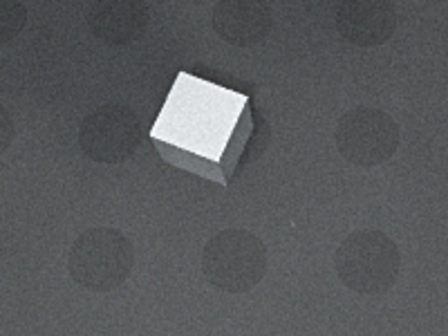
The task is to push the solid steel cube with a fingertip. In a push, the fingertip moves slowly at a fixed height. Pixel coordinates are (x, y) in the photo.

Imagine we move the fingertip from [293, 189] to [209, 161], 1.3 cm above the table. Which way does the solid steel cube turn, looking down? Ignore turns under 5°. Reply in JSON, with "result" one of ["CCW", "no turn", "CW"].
{"result": "CW"}

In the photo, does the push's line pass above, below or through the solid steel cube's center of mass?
Below it

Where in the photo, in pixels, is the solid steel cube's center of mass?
[204, 130]

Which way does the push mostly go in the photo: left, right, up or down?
left
